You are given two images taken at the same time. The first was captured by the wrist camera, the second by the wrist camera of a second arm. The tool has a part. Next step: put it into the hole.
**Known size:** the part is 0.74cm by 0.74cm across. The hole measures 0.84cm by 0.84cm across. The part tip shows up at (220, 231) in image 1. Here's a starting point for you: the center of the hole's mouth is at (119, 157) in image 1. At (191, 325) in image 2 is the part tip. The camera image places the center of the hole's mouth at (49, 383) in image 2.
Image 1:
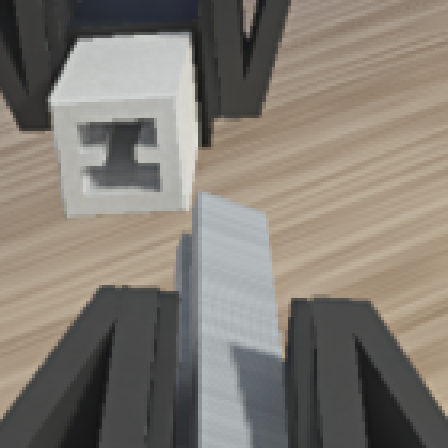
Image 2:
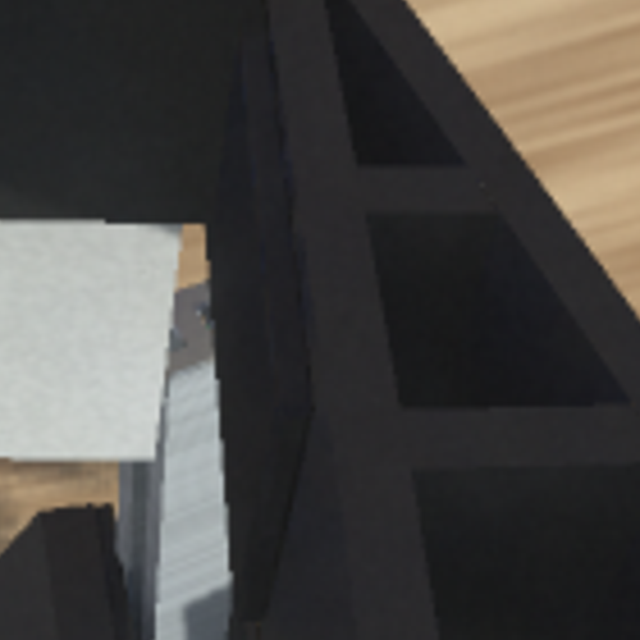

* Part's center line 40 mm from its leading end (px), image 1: (227, 435)
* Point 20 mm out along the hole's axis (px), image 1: (97, 233)
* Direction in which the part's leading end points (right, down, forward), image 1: [0.00, -0.46, 0.89]
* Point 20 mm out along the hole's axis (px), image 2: (40, 549)
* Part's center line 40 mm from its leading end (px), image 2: (171, 620)
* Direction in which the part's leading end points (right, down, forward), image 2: [-0.02, -0.79, -0.61]
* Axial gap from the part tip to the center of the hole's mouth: 2.8 mm
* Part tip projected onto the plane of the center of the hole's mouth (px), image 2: (194, 299)
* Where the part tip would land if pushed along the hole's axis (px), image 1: (221, 220)

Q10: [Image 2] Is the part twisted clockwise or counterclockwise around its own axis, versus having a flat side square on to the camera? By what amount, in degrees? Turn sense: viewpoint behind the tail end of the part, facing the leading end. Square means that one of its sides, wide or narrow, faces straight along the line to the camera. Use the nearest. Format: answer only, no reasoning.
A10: Clockwise, 30°

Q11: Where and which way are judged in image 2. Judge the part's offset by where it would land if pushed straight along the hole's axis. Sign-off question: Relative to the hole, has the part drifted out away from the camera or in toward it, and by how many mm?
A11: Out away from the camera, 8.9 mm

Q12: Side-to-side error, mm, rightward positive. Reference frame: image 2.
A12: 9.5 mm

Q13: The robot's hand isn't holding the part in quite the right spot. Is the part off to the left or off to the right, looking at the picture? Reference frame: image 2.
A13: It's off to the right.

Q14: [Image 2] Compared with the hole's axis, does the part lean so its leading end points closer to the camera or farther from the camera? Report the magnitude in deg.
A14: Closer, 1°

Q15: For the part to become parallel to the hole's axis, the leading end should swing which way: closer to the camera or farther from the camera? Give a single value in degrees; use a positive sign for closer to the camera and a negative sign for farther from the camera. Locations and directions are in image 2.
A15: -1

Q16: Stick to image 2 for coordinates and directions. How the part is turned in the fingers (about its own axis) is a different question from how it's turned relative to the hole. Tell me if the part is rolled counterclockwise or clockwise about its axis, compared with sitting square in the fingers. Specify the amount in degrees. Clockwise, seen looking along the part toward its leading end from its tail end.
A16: Clockwise, 17°

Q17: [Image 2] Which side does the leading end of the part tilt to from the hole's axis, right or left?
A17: Left

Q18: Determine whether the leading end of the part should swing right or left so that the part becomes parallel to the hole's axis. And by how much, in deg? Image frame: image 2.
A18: Right, 3°

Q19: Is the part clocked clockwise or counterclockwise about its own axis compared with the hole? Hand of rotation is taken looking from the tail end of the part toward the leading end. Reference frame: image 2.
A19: Clockwise

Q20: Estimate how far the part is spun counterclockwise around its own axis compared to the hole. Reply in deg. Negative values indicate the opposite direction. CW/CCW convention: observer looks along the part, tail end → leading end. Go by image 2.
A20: -25

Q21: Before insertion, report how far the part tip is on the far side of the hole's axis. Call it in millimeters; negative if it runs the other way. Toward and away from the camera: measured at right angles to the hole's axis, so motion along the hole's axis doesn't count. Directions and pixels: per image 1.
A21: 5.1

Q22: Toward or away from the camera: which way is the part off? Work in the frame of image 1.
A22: Away from the camera
